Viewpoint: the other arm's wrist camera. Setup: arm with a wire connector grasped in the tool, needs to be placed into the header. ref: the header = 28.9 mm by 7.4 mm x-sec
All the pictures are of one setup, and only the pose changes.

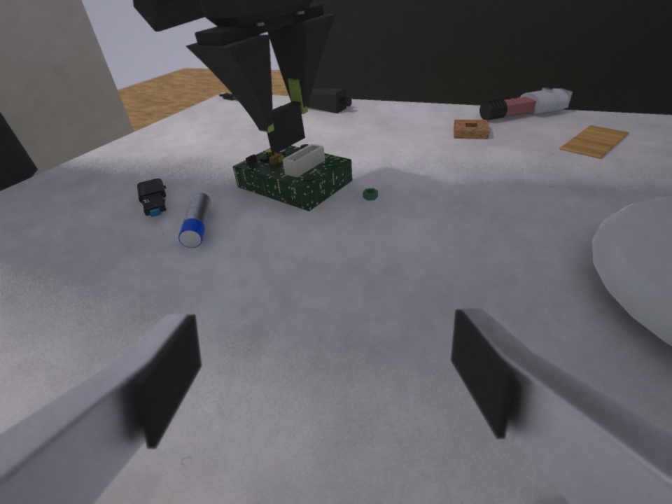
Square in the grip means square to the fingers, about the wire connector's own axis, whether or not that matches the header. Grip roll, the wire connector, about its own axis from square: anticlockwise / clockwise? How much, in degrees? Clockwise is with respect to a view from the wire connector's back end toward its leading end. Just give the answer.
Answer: 4° clockwise

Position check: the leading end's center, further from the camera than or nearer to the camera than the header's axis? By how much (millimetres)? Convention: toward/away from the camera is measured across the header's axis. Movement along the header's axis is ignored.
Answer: 2.7 mm nearer

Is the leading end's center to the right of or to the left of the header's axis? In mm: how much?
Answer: 10.1 mm left
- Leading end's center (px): [288, 144]
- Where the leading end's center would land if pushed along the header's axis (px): [290, 155]
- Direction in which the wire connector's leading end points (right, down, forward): [0.10, 0.77, 0.63]

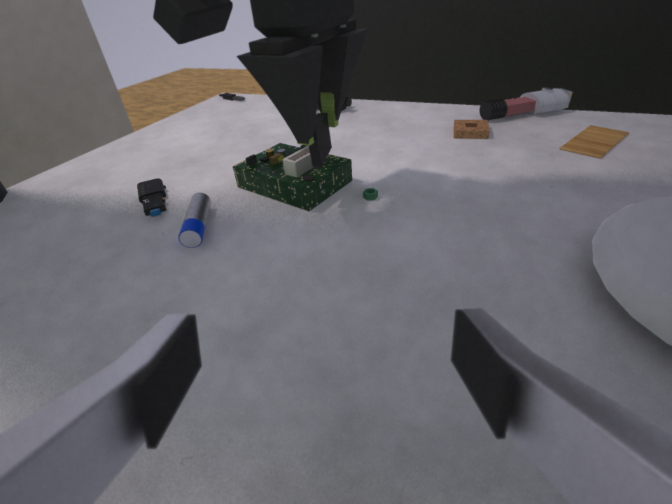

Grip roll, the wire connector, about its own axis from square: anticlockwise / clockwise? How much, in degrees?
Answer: 13° anticlockwise

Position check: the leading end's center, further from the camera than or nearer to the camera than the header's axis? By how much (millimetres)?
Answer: 14.6 mm nearer

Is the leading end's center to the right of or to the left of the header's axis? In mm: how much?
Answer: 13.3 mm right
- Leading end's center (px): [322, 156]
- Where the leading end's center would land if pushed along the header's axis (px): [322, 158]
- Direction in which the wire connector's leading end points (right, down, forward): [0.13, 0.75, 0.65]

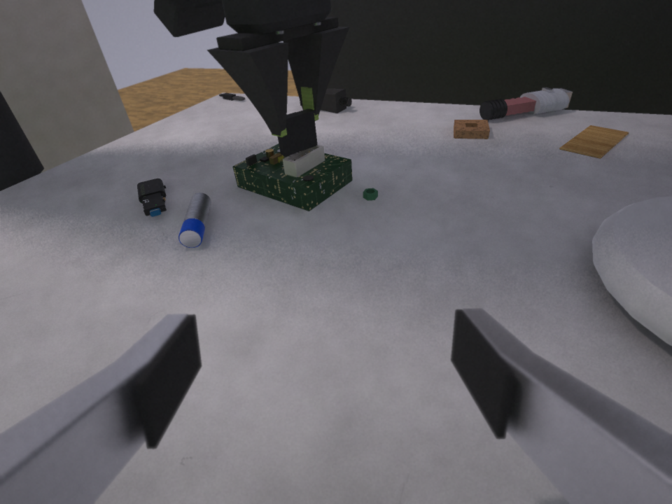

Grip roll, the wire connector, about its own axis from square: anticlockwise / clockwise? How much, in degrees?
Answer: 17° clockwise

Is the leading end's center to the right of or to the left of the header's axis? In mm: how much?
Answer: 2.9 mm left
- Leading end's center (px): [299, 149]
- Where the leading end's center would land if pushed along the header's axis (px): [299, 153]
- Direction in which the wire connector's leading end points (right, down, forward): [0.08, 0.79, 0.61]

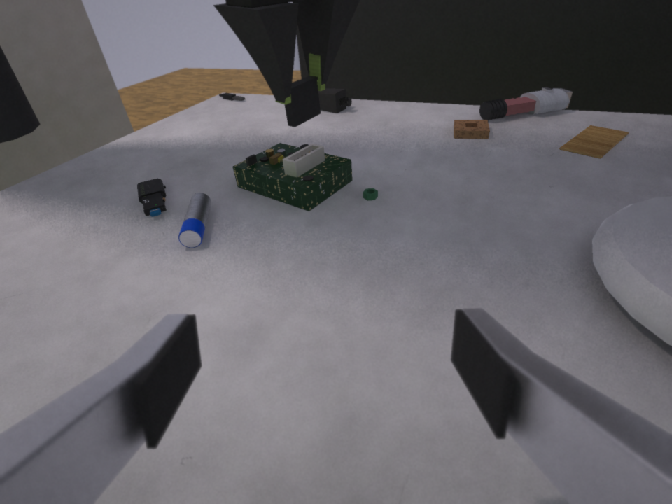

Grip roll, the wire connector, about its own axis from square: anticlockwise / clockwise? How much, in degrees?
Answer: 0°

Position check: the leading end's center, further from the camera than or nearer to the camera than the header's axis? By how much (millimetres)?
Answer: 7.5 mm further

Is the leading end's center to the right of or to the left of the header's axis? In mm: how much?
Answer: 3.7 mm right
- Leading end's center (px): [304, 119]
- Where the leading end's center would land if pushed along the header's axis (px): [308, 148]
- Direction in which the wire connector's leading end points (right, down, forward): [0.08, 0.76, 0.65]

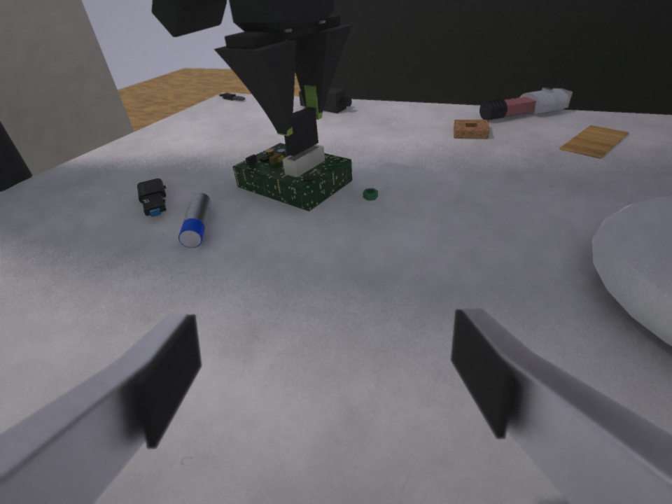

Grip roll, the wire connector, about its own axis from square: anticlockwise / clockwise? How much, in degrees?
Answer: 3° clockwise

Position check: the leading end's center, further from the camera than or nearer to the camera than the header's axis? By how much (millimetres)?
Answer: 0.0 mm

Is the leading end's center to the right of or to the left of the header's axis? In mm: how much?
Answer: 0.0 mm
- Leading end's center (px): [303, 148]
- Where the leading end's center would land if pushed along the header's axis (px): [303, 152]
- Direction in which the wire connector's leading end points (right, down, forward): [0.07, 0.79, 0.60]
